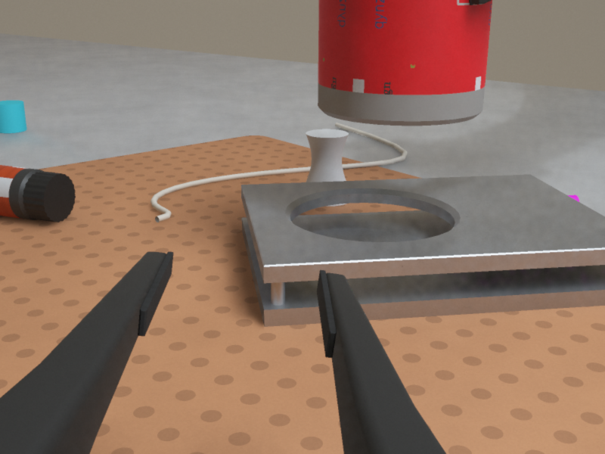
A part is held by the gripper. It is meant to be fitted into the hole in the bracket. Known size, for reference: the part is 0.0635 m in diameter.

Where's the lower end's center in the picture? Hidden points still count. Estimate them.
(398, 111)
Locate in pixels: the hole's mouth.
(371, 212)
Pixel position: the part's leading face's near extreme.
(399, 125)
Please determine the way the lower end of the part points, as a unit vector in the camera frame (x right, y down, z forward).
[0.00, 0.95, 0.32]
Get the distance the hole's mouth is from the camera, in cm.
29.7 cm
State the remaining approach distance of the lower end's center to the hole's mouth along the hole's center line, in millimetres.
41.7 mm
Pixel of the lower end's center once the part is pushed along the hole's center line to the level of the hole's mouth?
(393, 212)
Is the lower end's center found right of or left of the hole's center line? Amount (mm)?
8.9 mm right
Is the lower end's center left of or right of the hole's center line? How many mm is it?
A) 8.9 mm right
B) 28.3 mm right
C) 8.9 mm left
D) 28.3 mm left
A
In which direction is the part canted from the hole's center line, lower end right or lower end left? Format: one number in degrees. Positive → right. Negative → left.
0
